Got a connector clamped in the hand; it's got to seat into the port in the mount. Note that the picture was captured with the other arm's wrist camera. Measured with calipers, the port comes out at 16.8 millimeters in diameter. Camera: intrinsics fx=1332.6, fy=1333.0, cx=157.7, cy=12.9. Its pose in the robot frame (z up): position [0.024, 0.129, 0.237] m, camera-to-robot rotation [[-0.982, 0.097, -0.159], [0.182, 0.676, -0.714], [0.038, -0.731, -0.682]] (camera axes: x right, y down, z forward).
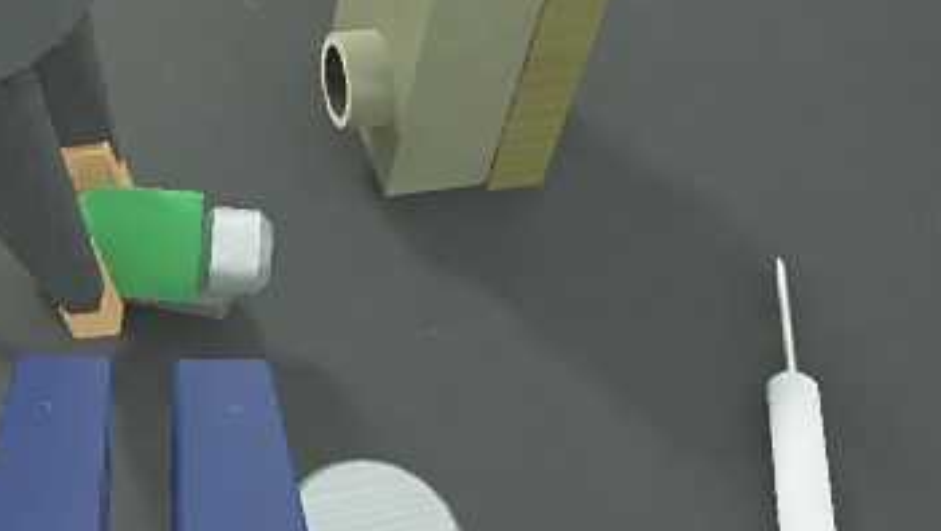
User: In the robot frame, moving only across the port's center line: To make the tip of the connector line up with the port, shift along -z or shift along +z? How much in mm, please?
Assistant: +z, 0.5 mm
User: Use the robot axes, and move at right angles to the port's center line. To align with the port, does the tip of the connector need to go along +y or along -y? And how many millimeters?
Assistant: -y, 43.7 mm
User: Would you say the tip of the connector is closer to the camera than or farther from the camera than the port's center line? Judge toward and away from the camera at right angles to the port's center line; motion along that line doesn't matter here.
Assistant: Closer
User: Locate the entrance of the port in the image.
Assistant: (335, 81)
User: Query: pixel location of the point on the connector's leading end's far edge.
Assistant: (267, 252)
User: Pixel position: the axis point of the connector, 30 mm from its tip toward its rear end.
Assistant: (119, 241)
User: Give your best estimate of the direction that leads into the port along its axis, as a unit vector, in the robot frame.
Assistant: [-1.00, 0.00, 0.00]
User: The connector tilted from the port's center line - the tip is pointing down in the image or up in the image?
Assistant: Down
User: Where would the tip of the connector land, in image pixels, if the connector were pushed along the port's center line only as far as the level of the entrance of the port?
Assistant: (395, 237)
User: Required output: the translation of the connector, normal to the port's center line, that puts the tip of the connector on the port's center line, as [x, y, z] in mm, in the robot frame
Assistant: [0.0, -43.7, 0.5]
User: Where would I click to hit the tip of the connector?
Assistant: (269, 253)
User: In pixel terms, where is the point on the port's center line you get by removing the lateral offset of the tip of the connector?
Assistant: (222, 93)
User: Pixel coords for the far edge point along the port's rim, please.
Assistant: (325, 84)
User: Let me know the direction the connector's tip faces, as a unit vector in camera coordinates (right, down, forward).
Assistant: [1.00, 0.08, -0.04]
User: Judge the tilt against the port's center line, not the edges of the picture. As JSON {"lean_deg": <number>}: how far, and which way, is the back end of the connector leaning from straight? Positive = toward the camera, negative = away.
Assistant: {"lean_deg": -10}
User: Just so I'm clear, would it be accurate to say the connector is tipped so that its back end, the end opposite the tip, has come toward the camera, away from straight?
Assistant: No
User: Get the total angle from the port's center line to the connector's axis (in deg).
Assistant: 15°
